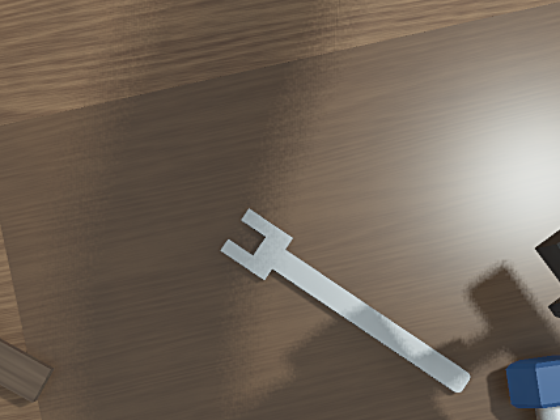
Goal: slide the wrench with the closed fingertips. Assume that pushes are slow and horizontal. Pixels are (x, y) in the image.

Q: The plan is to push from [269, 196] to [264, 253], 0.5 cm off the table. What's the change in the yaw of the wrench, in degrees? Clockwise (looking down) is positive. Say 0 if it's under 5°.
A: -13

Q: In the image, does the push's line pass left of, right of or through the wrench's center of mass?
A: Left of it

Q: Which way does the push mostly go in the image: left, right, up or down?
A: down
